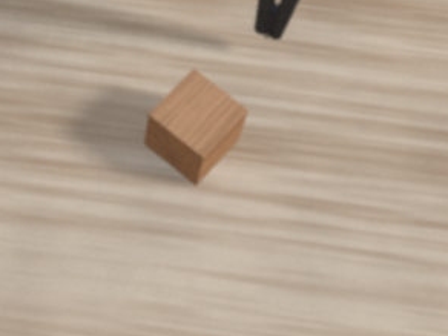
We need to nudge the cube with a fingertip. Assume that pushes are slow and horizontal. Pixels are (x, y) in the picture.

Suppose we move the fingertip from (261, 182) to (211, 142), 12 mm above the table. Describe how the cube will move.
It slides along with almost no turn.
